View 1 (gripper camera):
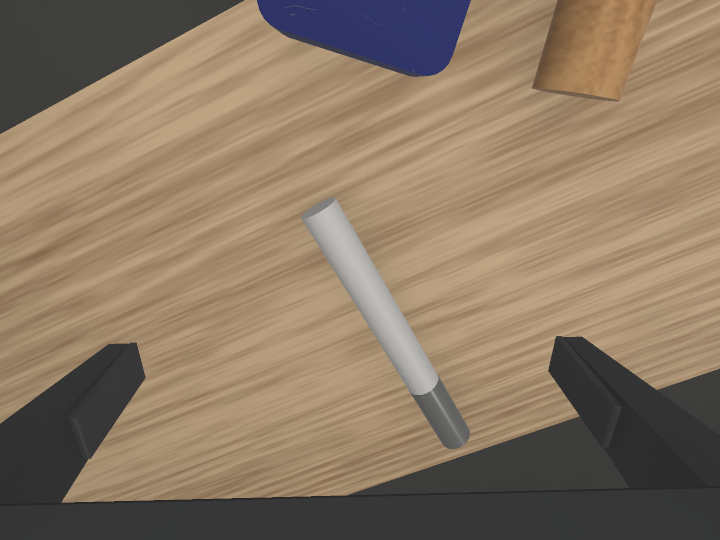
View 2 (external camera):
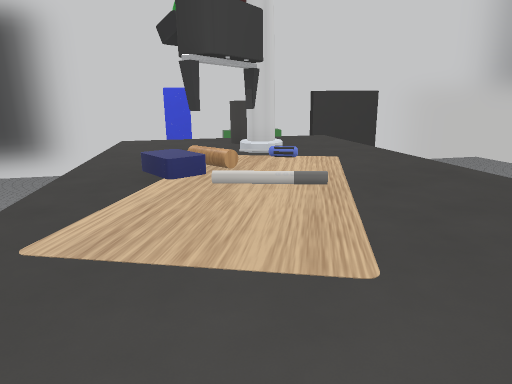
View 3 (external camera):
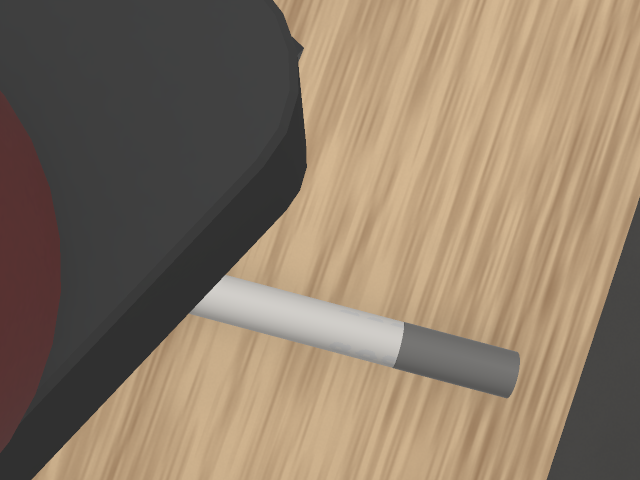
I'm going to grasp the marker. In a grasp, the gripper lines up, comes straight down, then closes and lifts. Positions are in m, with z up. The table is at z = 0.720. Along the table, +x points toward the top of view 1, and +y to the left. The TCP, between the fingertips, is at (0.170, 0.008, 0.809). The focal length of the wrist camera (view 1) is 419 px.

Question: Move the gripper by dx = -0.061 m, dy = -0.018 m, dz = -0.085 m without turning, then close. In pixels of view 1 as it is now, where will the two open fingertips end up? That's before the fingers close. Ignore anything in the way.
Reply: (285, 357) and (485, 353)

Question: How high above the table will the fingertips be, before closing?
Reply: 0.004 m

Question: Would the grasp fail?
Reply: No.

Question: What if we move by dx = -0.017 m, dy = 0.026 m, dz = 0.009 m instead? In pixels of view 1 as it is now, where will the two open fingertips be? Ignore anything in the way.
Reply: (26, 445) and (447, 436)

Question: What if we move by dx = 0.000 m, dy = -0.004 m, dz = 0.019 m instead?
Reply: (116, 420) and (613, 410)

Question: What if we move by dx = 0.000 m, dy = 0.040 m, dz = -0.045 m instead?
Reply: (81, 279) and (375, 275)
